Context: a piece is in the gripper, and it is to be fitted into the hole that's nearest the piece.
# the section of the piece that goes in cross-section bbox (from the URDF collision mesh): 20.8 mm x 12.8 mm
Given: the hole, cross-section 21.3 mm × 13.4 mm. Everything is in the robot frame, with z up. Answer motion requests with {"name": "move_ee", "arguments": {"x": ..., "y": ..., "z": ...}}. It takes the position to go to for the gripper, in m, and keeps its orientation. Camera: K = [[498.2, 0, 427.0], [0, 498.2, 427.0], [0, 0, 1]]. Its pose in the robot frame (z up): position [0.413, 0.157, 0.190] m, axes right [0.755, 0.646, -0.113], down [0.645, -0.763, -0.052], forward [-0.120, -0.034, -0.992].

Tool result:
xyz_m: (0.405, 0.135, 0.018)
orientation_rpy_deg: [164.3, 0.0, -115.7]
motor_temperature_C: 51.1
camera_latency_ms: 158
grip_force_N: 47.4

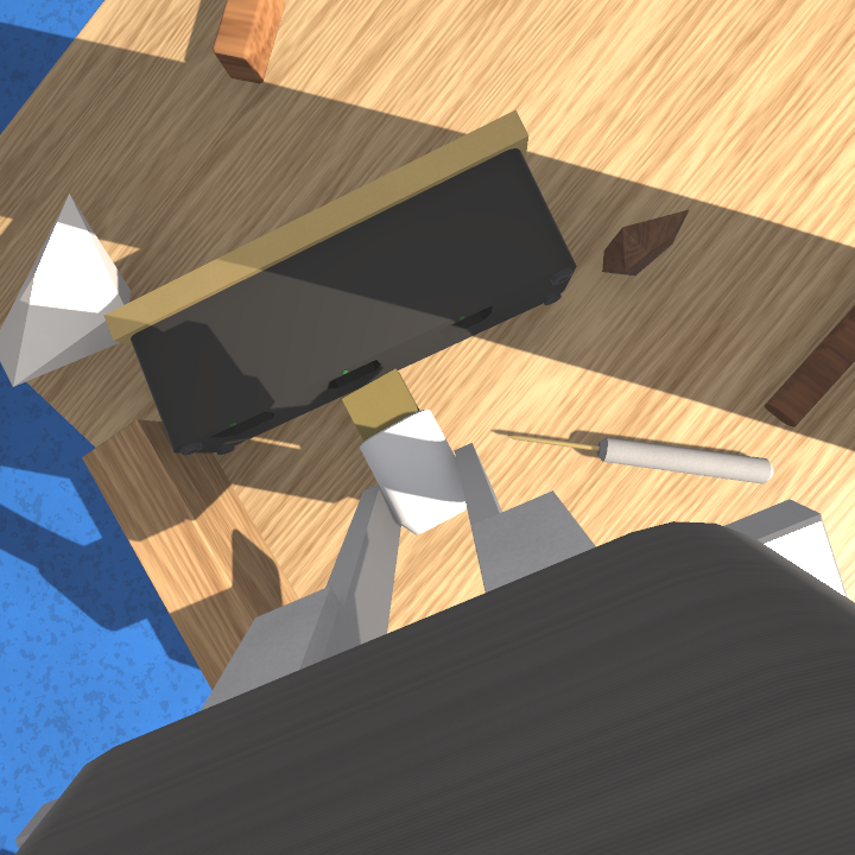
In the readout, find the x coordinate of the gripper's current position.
0.405
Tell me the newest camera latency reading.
158 ms
